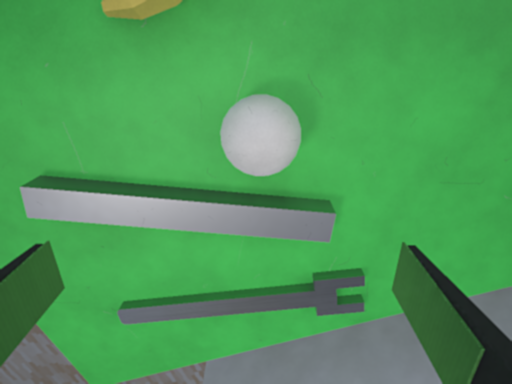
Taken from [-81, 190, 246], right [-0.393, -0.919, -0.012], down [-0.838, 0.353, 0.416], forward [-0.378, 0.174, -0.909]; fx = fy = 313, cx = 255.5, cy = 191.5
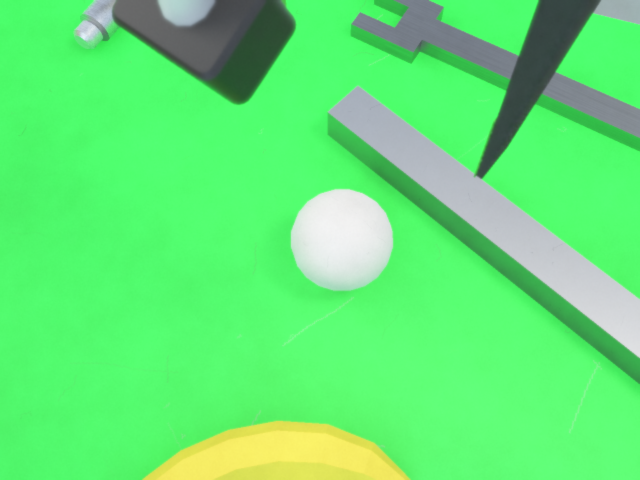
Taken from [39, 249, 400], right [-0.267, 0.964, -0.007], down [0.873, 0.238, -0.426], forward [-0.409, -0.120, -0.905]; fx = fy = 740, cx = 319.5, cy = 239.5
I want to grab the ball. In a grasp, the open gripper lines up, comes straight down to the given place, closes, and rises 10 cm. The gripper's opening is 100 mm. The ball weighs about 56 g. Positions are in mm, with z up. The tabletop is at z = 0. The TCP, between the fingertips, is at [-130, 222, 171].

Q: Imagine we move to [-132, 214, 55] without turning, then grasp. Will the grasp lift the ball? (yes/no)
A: no

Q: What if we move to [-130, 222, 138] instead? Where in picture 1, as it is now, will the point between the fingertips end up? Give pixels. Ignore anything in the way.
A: [234, 212]

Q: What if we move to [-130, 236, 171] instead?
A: [185, 279]
